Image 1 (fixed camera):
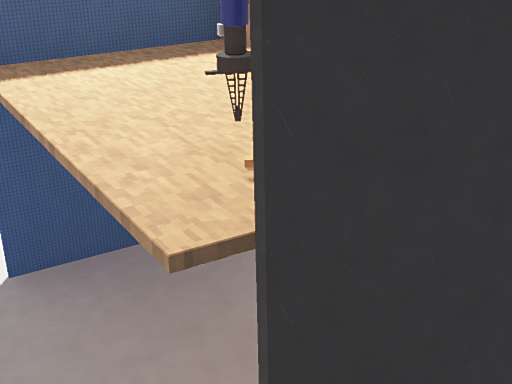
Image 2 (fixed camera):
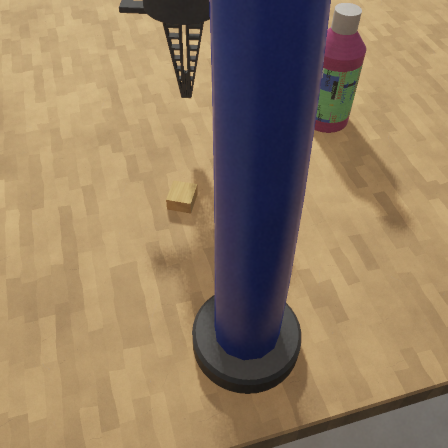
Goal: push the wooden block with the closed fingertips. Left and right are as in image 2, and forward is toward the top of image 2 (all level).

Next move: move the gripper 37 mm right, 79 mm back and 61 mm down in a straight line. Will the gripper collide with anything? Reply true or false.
true
